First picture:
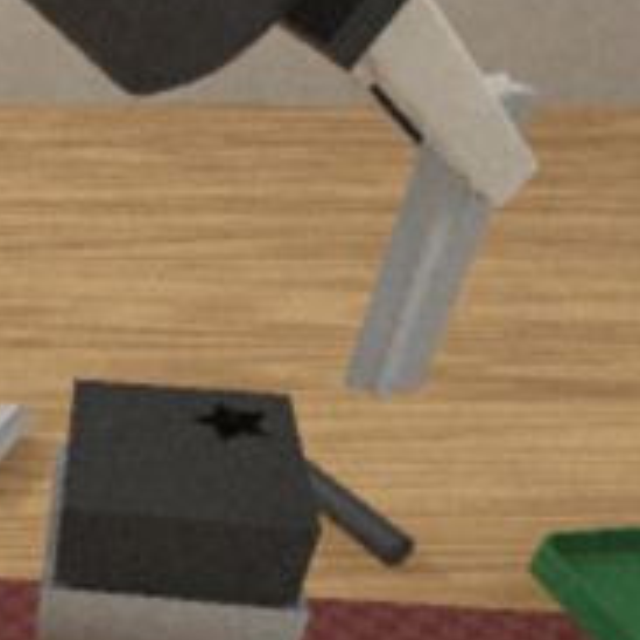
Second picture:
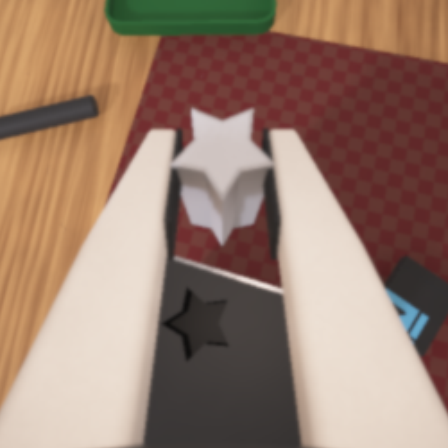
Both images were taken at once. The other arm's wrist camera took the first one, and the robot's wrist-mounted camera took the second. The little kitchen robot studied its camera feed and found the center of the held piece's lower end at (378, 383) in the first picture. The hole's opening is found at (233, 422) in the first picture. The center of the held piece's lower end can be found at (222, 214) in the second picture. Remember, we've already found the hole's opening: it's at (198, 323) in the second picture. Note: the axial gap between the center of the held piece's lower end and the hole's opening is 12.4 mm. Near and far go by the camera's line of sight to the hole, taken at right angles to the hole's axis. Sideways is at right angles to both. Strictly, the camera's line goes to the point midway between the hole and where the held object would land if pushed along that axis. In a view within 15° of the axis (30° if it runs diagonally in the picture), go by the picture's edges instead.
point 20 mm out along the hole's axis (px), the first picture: (252, 346)
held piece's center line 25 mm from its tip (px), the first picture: (415, 281)
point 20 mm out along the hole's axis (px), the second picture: (191, 323)
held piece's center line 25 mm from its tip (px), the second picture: (222, 196)
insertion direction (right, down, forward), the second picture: [0.06, 0.32, 0.95]
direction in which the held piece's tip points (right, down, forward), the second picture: [0.01, 0.30, 0.95]
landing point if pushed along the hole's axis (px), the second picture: (224, 222)
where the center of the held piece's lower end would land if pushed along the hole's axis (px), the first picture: (362, 429)
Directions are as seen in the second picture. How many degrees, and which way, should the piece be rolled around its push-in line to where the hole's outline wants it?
17° clockwise.
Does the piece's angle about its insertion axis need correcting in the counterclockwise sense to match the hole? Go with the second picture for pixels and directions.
No.
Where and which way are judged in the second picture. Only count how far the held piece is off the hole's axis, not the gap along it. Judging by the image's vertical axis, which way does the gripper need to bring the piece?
Down
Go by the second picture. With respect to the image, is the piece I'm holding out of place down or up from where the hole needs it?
up
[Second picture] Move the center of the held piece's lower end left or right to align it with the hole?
left
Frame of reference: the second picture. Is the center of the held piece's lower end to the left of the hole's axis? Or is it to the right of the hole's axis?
right
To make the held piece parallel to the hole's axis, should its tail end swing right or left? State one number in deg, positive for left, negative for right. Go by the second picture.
+3
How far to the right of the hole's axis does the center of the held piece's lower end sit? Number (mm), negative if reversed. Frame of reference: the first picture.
+31.9
